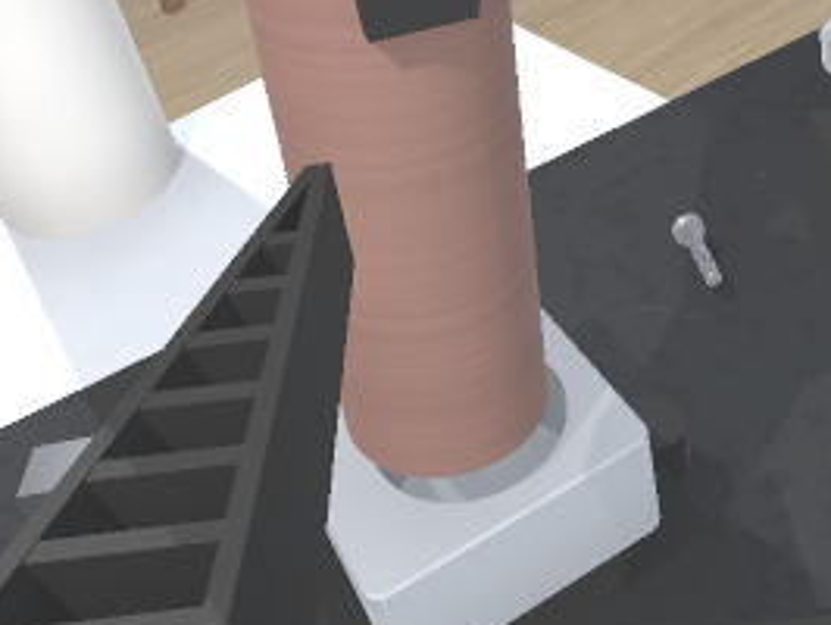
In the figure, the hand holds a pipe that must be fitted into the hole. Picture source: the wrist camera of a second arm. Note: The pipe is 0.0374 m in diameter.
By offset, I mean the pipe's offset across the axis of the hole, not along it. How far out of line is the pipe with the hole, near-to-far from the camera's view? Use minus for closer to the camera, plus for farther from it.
-5.5 mm
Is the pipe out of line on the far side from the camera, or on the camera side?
On the camera side, 5.5 mm.
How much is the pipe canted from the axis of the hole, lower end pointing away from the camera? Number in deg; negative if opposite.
-2.0
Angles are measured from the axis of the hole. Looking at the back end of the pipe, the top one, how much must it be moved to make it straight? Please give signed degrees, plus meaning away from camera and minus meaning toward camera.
-2.0°
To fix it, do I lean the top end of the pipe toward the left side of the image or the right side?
Left side
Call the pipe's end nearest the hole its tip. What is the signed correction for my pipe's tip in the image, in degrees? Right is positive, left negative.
5.2°
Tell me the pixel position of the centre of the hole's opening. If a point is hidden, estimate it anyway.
(468,417)
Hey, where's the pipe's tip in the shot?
(447,397)
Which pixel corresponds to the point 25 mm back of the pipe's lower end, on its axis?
(430,293)
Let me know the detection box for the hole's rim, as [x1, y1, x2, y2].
[369, 343, 566, 503]
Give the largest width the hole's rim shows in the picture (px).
203
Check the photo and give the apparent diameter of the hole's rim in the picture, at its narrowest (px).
152
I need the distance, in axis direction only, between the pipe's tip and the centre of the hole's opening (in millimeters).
13.1
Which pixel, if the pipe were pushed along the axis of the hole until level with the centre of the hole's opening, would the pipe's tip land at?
(461,443)
